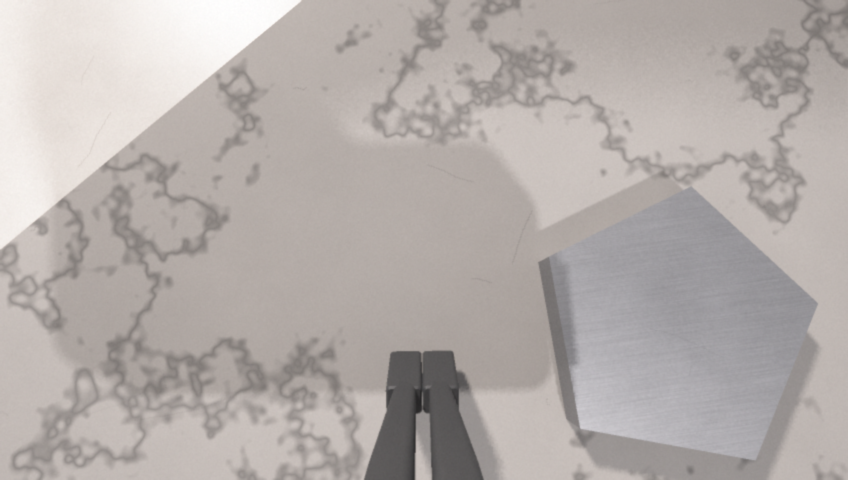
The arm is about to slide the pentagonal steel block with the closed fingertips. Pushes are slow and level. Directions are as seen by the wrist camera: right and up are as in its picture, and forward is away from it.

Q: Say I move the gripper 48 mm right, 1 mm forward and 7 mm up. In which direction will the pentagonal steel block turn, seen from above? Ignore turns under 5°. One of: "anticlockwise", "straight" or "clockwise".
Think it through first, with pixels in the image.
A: The push goes from [422, 362] to [591, 335].
In the image, it goes mostly right.
The center of mass is at [667, 323].
The push's line passes through the center of mass.
Pushing right, through the center of mass, slides it with almost no turn.
Answer: straight

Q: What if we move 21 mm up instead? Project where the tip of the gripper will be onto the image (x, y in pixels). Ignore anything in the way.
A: [422, 288]

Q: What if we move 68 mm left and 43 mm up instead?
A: [177, 209]
